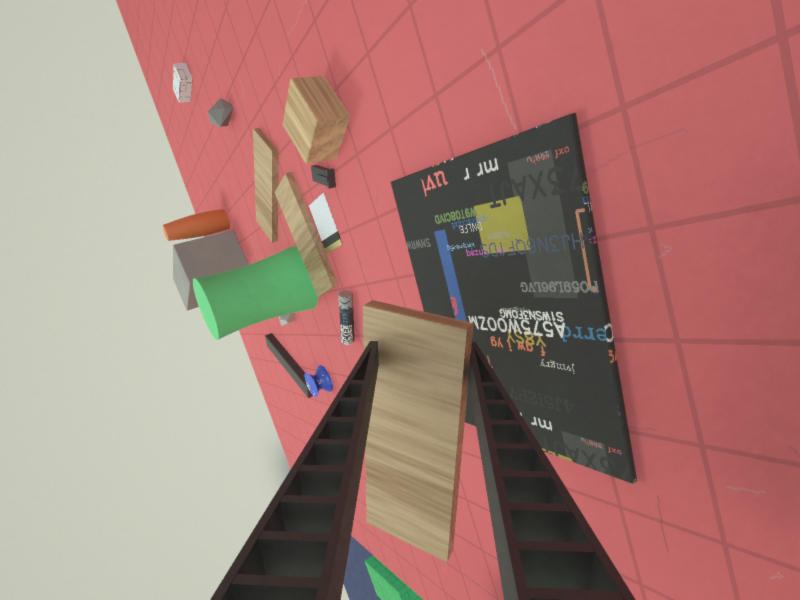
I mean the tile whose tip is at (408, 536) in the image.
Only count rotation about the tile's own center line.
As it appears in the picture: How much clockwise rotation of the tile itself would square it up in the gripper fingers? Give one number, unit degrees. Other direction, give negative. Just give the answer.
-26

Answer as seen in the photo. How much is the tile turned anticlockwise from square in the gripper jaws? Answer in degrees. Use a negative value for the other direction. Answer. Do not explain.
-26

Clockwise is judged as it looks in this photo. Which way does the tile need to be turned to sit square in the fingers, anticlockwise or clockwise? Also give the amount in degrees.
anticlockwise, 26°
